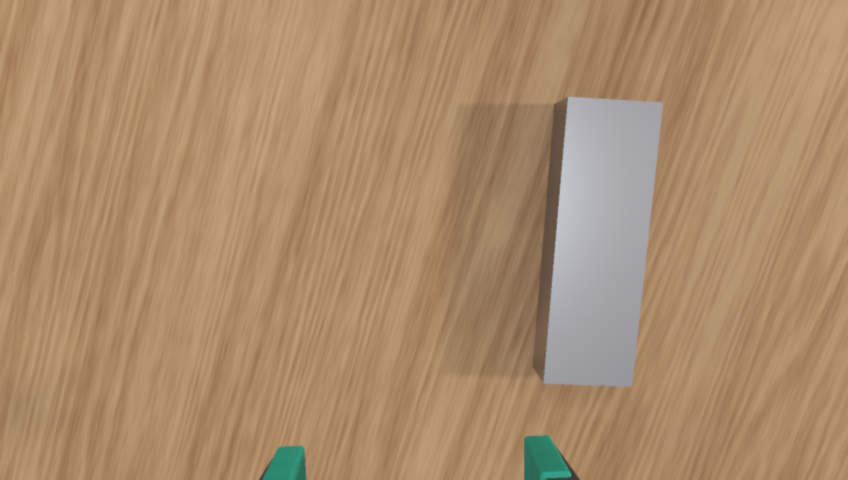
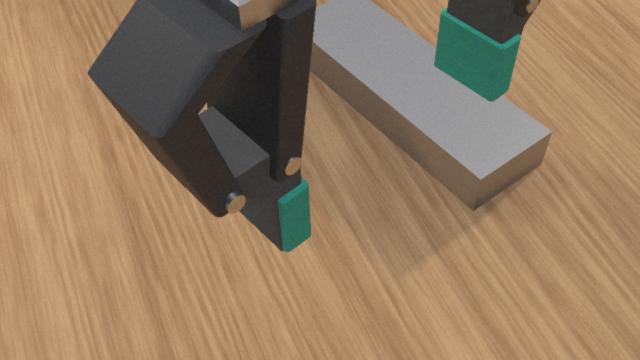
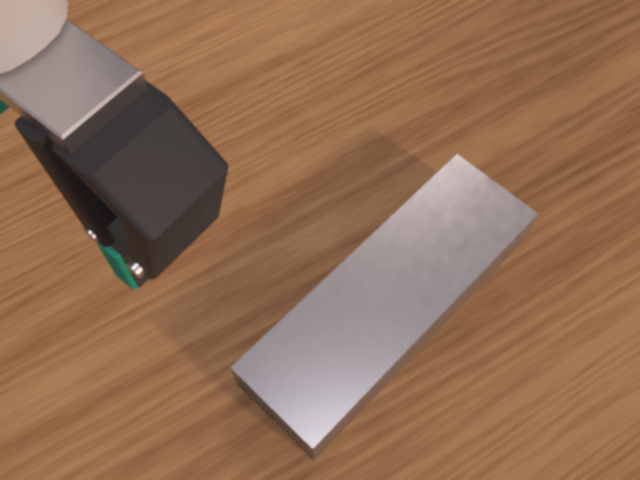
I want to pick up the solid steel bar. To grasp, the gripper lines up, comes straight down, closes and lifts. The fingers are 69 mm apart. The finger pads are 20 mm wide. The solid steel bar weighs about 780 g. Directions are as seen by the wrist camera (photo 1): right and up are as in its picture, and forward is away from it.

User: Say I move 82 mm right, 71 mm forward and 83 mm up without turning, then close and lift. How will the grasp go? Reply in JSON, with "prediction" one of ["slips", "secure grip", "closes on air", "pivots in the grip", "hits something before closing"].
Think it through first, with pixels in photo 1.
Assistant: Open fingertips: (522, 224) and (669, 219)
Their height above the table: 5 mm
Way in: clear.
The fingers overlap it by 15 mm from their tips.
Width at the pads: 41 mm
Once gripped, the pads press on it about 5° from head-on.
Weight: about 780 g
Center of mass: (592, 244), 10 mm horizontally from the middle of where it's gripped
The pads can hold that.
Answer: {"prediction": "secure grip"}
